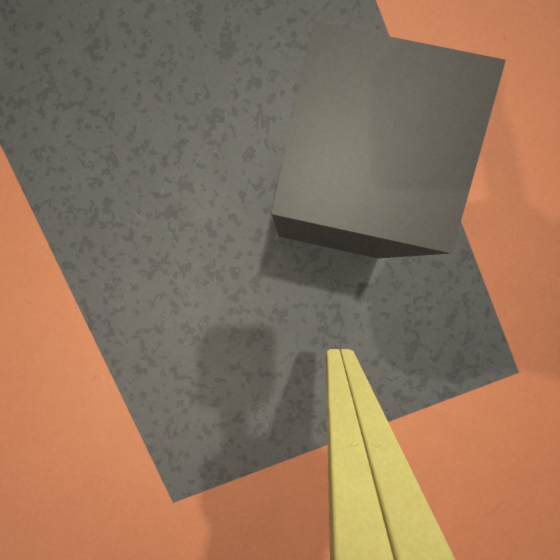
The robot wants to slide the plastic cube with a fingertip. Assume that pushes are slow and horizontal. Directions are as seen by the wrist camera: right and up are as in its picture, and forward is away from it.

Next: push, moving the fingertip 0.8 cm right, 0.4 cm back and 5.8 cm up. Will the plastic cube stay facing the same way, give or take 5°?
Yes

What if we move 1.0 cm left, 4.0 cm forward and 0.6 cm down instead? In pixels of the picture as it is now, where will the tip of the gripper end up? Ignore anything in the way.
[303, 340]

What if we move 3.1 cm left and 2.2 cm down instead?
[261, 408]
